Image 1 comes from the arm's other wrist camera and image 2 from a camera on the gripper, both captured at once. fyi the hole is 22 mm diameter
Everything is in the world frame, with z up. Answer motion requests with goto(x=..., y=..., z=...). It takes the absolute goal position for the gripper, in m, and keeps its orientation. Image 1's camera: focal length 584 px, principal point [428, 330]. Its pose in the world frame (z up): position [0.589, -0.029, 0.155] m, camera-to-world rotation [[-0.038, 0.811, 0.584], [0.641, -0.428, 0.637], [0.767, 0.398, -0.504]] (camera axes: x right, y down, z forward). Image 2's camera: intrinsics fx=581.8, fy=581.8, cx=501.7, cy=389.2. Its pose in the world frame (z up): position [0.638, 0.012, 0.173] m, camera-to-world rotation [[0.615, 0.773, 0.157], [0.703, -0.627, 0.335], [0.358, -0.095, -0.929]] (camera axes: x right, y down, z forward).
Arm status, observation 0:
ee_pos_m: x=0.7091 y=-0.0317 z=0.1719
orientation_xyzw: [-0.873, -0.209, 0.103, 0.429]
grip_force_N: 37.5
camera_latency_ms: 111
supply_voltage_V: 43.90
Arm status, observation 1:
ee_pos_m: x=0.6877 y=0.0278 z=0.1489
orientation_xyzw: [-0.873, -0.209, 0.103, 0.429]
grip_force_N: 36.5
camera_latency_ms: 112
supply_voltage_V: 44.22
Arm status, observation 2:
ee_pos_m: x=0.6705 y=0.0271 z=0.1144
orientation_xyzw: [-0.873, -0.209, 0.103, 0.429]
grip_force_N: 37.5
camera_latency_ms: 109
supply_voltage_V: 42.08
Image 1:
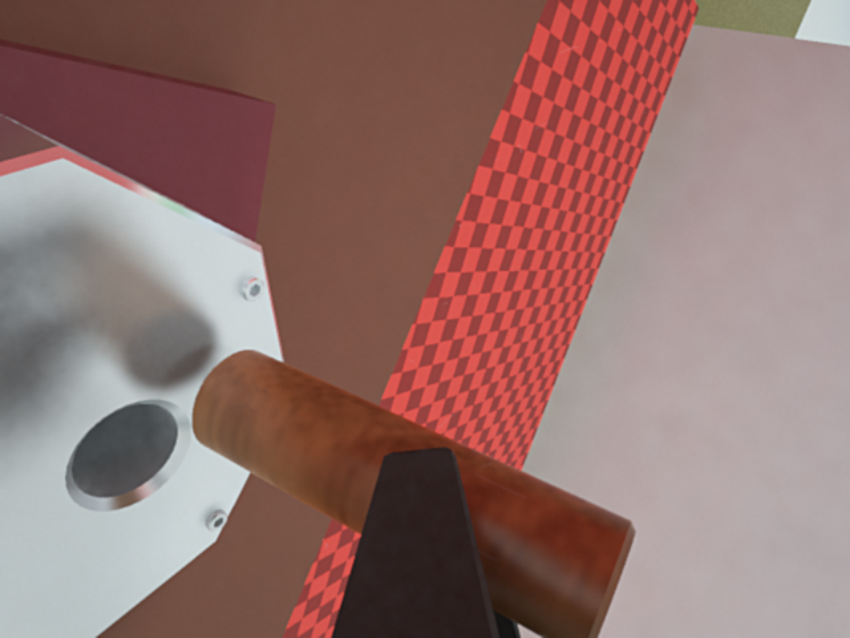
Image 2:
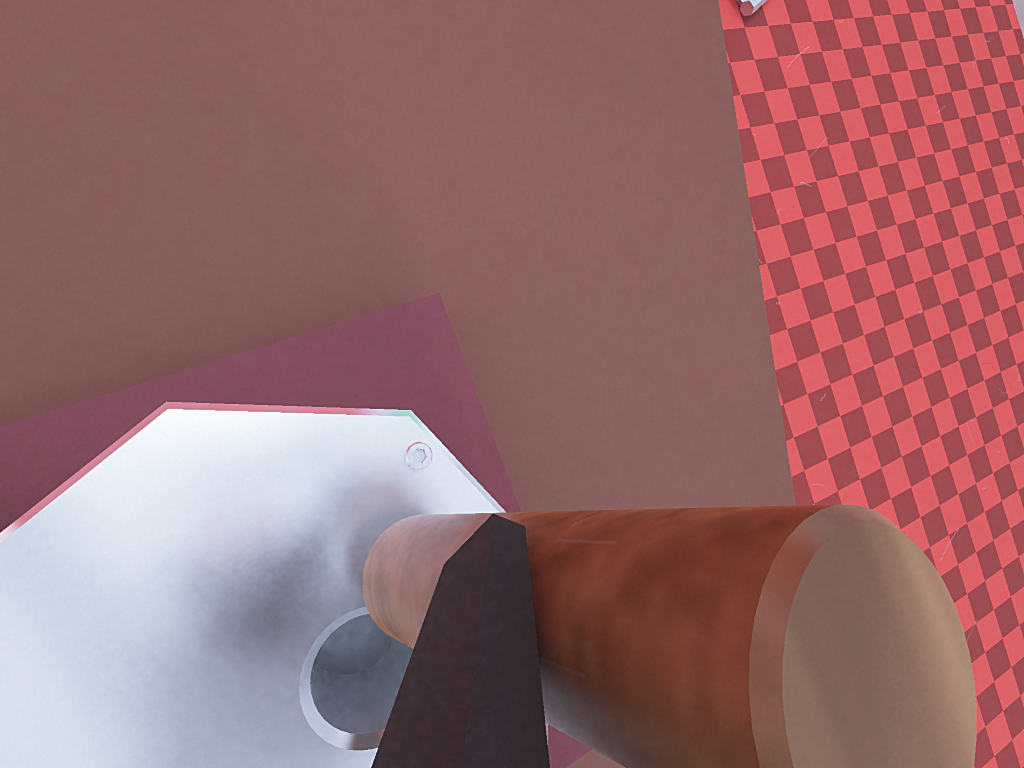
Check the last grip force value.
37.5 N
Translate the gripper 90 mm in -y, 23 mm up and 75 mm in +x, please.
goto(x=0.7455, y=-0.0629, z=0.1374)
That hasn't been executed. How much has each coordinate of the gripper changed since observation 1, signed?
x=-0.0172 y=-0.0007 z=-0.0345
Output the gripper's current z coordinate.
0.1144
